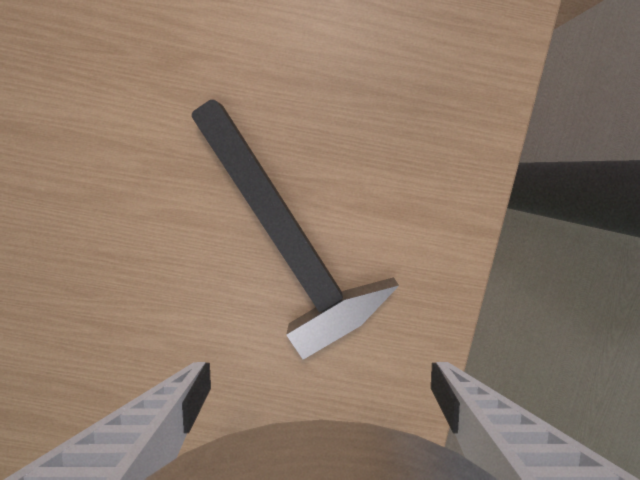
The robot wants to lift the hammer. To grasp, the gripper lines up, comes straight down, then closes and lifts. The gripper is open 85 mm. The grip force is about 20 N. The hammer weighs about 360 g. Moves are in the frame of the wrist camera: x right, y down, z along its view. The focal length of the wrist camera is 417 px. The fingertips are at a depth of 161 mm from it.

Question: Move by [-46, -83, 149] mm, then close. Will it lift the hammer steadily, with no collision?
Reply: No
